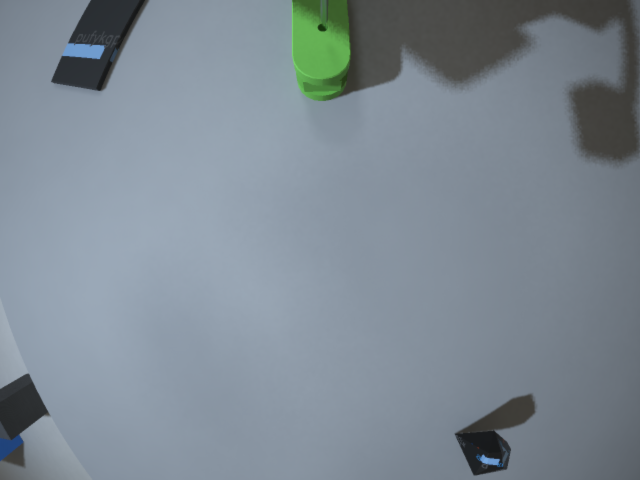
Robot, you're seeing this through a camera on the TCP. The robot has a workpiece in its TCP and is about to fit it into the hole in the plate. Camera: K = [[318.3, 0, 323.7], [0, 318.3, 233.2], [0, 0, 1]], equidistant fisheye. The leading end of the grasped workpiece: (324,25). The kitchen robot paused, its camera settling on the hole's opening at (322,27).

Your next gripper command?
Shift the workpiece 0.6 mm left and 3.0 mm farther from the camera. Then slide it straight in.
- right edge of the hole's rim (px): (327,27)
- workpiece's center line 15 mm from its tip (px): (324,1)
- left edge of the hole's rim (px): (317,27)
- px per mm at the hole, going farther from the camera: 2.0
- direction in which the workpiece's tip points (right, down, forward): [0.00, -0.07, 1.00]
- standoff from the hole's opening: 6.2 mm
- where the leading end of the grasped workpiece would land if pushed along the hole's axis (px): (324,33)
